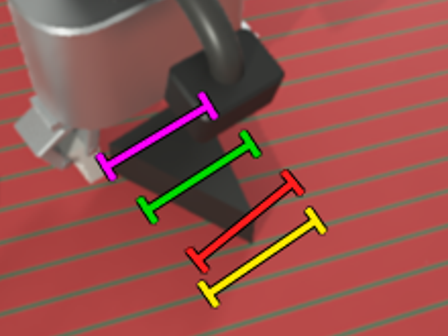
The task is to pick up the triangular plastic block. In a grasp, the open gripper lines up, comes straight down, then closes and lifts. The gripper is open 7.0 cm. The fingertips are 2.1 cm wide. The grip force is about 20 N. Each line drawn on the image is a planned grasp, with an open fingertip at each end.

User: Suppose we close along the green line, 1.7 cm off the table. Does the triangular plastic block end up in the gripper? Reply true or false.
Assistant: true
